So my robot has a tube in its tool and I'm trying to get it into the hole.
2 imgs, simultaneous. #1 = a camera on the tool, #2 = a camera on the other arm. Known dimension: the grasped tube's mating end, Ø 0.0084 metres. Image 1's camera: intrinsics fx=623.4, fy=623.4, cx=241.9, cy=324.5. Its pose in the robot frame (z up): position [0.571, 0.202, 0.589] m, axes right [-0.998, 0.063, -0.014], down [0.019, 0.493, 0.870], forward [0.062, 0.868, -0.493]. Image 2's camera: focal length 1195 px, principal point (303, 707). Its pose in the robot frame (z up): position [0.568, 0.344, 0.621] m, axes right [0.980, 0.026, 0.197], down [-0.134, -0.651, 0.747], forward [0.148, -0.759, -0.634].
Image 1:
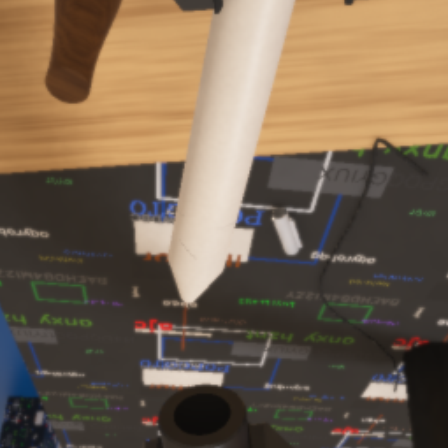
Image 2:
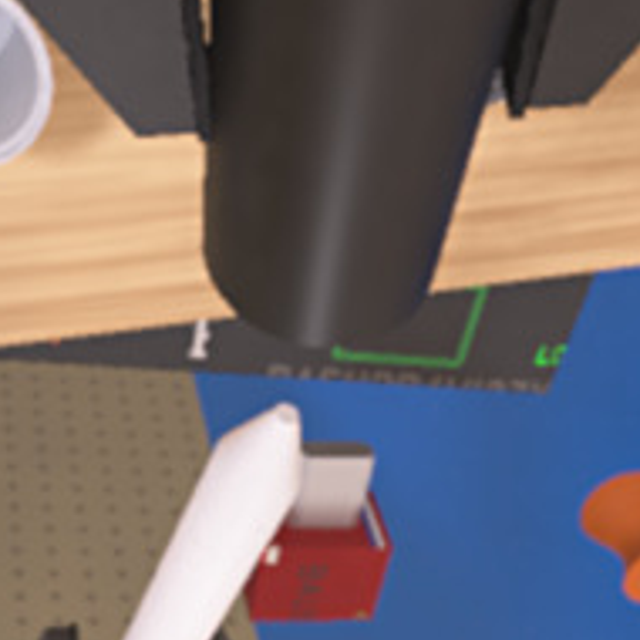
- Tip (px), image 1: (187, 298)
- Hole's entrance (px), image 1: (202, 413)
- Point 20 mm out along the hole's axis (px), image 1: (190, 324)
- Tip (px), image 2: (287, 414)
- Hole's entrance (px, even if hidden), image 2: (319, 251)
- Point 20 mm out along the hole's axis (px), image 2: (292, 418)
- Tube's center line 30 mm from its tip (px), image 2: (190, 592)
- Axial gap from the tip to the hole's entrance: 23 mm
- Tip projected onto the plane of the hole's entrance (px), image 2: (316, 221)
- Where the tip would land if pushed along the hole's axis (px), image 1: (201, 403)
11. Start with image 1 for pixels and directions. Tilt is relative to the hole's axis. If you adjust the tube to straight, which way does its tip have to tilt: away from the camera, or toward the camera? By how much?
Toward the camera, 7.8 degrees
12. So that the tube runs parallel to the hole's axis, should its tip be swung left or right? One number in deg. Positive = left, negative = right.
-15.0
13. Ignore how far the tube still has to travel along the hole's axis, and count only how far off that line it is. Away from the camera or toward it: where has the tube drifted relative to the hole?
Away from it
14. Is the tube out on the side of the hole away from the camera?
Yes
